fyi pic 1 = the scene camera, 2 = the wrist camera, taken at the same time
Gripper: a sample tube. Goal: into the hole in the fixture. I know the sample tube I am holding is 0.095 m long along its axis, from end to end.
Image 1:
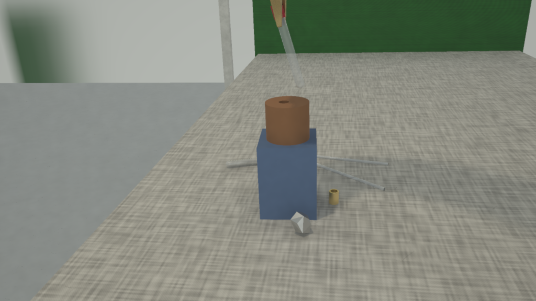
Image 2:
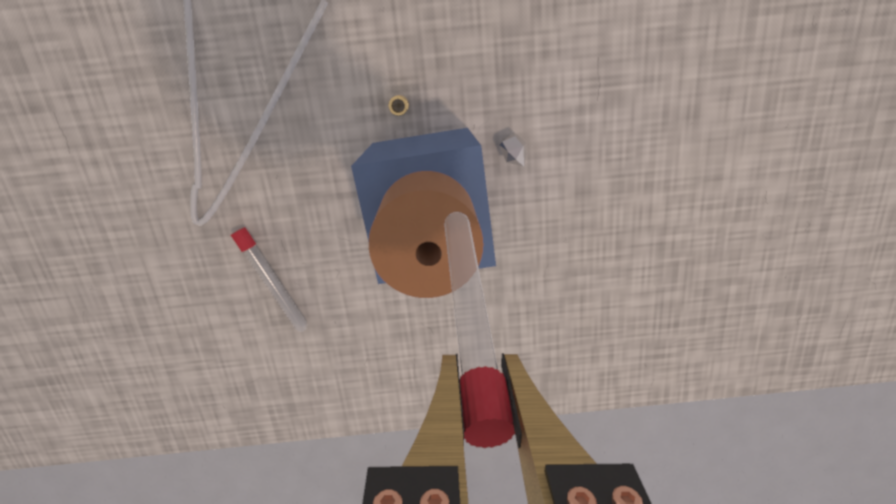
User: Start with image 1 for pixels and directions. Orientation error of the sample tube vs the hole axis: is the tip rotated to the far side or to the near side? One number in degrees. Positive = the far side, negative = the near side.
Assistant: -1
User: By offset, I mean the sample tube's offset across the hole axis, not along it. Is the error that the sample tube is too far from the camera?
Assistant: No
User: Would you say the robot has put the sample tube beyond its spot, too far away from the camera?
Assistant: No
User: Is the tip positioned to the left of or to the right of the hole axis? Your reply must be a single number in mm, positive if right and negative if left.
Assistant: 20.5
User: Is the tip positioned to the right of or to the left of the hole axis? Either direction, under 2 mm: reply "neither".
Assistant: Right
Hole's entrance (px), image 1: [283, 101]
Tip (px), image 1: [301, 88]
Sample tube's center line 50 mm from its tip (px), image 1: [288, 45]
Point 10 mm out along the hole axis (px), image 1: [283, 93]
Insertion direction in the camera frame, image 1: [0.04, 0.93, 0.37]
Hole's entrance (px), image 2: [428, 253]
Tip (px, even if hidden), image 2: [456, 218]
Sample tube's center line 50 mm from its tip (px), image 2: [469, 303]
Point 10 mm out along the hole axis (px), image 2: [428, 262]
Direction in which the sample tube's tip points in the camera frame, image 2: [-0.07, -0.60, 0.80]
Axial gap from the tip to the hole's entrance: 20.1 mm
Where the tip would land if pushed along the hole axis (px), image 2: [453, 205]
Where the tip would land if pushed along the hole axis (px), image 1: [301, 105]
